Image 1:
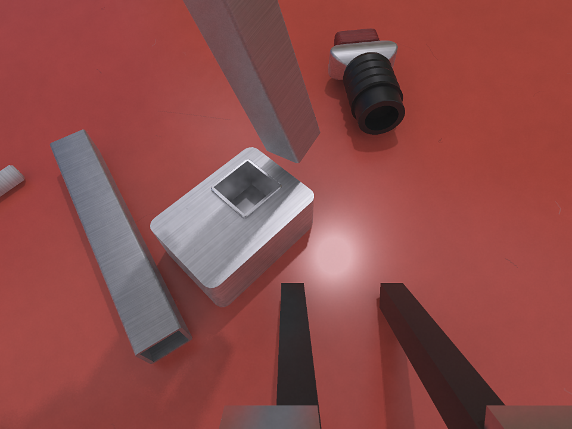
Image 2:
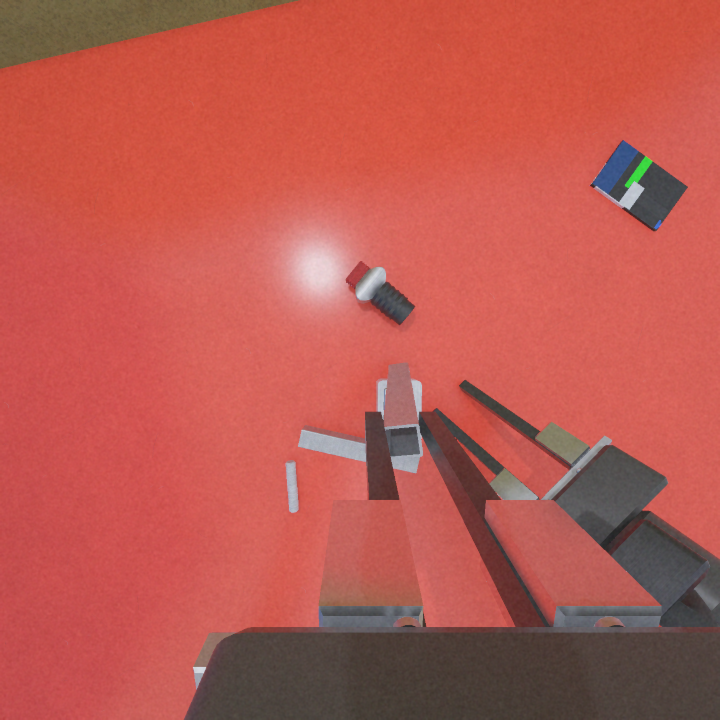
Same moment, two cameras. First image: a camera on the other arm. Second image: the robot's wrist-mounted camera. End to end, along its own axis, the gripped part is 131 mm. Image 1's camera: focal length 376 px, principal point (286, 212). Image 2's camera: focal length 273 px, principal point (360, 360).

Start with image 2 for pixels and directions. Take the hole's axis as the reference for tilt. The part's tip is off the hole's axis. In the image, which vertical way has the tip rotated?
Up

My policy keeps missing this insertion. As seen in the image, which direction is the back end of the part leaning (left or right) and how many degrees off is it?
Left, 7 degrees

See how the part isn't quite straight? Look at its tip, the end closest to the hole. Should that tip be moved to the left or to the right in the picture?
Left

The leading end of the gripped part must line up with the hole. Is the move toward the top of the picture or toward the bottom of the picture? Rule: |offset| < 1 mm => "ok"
down

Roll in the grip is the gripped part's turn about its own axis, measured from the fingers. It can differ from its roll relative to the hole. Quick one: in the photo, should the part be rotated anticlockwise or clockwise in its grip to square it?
It should be rotated clockwise in its grip.

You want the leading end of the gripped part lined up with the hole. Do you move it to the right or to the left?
left

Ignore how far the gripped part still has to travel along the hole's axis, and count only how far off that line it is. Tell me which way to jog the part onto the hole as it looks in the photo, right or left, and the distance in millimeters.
Left, 3 millimeters

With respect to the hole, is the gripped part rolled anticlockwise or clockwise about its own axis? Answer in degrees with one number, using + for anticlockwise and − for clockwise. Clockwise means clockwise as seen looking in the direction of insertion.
+9

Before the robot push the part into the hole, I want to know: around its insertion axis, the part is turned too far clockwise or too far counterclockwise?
Too far counterclockwise

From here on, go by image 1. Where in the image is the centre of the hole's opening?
(246, 186)

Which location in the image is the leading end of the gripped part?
(292, 140)

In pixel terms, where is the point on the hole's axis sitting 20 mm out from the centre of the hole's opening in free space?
(240, 159)

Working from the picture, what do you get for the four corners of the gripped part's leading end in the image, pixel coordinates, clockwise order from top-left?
(287, 119), (321, 131), (298, 164), (265, 150)

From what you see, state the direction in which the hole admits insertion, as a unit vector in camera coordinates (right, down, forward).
[0.03, 0.52, 0.85]

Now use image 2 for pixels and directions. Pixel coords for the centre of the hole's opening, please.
(395, 400)

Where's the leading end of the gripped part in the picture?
(399, 372)

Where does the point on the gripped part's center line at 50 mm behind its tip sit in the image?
(400, 390)

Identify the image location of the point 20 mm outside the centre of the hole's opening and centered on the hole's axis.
(398, 403)

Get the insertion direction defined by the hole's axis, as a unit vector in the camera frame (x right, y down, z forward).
[0.00, -0.02, 1.00]

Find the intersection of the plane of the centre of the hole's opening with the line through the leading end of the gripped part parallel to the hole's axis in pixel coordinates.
(398, 372)

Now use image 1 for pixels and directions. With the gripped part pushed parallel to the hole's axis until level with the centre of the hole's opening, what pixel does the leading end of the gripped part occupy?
(293, 153)

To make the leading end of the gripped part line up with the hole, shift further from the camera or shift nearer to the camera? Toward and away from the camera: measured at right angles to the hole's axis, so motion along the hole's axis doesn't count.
nearer
